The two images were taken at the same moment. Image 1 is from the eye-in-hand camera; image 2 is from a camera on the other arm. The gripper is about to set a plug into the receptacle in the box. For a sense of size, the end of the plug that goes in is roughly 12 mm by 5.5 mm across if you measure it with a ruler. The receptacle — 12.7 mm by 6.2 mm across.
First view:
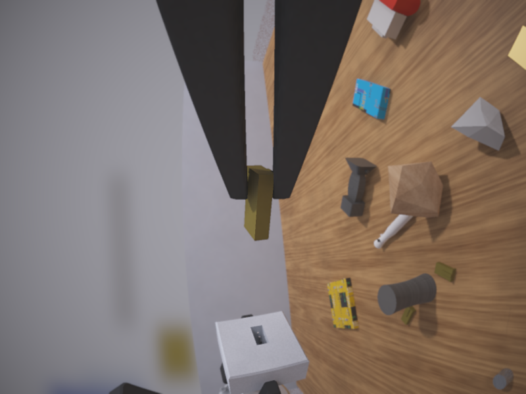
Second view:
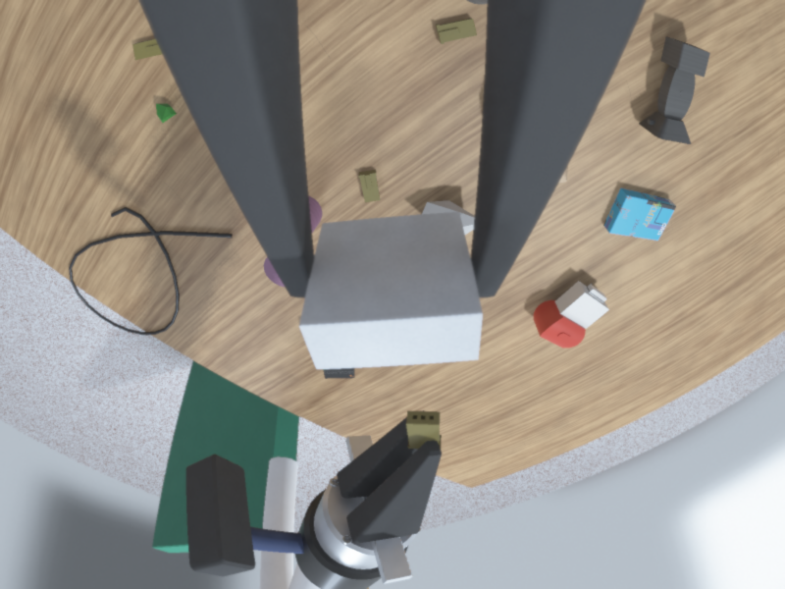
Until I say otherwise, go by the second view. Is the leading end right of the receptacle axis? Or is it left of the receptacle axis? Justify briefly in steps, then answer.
Leading end at (423, 417), receptacle at (411, 304)
Gap along the axis ≈ 56.9 mm
Pushed straight in, it lands at (414, 309)
Its miss has a component of 2.5 px right
Scale that way ≈ 3.9 px/mm
Offset = 2.5 / 3.9 = 0.6 mm
Answer: right

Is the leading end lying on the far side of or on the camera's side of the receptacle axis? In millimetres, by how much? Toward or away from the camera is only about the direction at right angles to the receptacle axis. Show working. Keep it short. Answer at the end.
The second view: leading end at (423, 417), receptacle at (411, 304)
The first view: leading end at (255, 233), receptacle at (259, 334)
Let g be the gap along the axis, d the offset away from the second view's camera, and s the offset to the right in the second view
s ≈ 0.7 mm
In the second view it looks 41.4 mm out along the axis: 0.7 g - 0.71 d = 41.4
In the first view it looks -2.1 mm across the axis (right is positive): 0.97 d - 0.25 s = -2.1
Solving: g = 57.1 mm, d = -2.0 mm
Answer: camera's side, 2.0 mm

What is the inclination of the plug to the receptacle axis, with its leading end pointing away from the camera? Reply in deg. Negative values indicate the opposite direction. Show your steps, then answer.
Leading end at (423, 417)
20 mm back along its center line: (424, 438)
If it were straight, that would be at (425, 440)
The difference has a component of 2.4 px away from the camera
At about 2.19 px/mm, that's 2.4 / 2.19 = 1.1 mm
Its back end leans asin(1.1 / 20) = 3° that way, so its leading end points towards the camera
Answer: -3

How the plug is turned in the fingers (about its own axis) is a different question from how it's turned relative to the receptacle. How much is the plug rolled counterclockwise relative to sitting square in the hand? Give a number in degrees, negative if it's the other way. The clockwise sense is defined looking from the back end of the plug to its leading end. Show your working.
Across its leading end, its midline runs from (406, 416) to (439, 417)
Square in the fingers, that would run from (407, 422) to (438, 412)
So it's rolled about 21° counterclockwise
Answer: 21
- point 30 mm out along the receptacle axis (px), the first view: (260, 289)
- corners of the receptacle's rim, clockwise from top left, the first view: (250, 327), (262, 325), (269, 342), (256, 345)
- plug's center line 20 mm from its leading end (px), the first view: (259, 182)
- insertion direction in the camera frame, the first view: [-0.02, 0.94, 0.33]
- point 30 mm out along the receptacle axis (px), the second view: (417, 371)
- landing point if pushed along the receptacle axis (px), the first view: (255, 334)
